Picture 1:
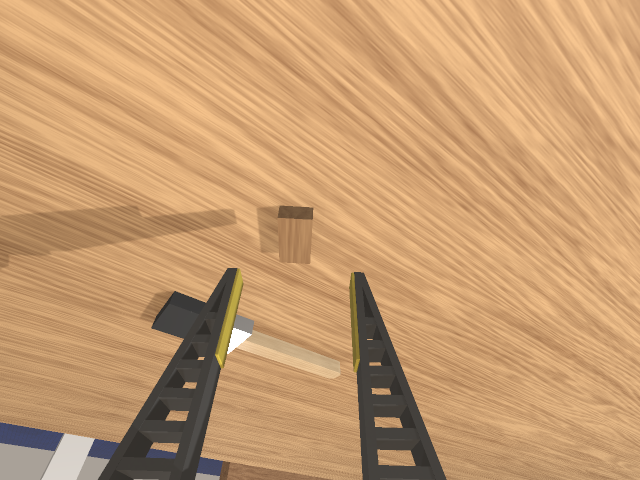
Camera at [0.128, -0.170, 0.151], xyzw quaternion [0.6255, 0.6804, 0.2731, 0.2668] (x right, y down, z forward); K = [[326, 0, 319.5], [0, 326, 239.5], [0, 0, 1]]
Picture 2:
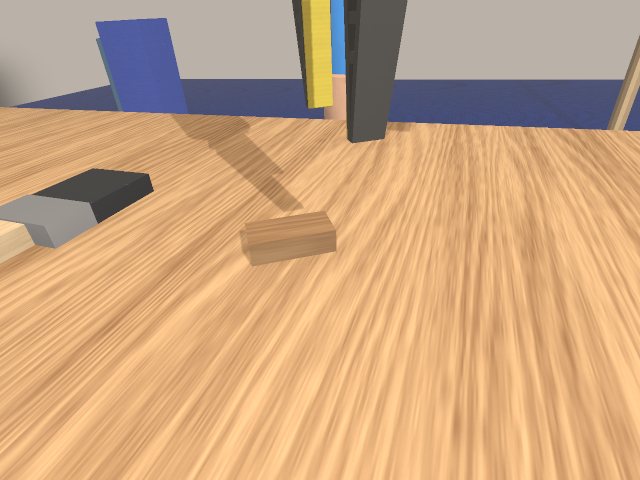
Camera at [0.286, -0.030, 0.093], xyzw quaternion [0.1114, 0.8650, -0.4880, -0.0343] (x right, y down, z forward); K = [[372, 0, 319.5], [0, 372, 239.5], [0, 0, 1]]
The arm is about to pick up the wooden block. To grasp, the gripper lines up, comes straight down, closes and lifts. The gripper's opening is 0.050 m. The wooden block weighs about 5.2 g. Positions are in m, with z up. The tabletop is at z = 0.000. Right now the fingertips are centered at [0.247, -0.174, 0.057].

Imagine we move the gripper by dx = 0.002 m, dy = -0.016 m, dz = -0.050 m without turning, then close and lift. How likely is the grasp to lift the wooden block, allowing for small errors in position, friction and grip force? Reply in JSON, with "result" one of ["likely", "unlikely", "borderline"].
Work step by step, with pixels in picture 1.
Open fingertips: [230, 208] and [317, 211]
Their height above the table: 0.007 m
Way in: clear.
The fingers overlap it by 0.004 m from their tips.
They only catch its edge, so the first finger pushes it aside.
Answer: {"result": "unlikely"}

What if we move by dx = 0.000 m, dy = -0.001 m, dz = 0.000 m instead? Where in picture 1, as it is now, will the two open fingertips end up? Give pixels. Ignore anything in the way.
[239, 275] and [347, 279]

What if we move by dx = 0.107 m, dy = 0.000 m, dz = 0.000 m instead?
[256, 372] and [328, 375]

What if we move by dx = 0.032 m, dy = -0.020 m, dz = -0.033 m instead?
[224, 265] and [308, 267]
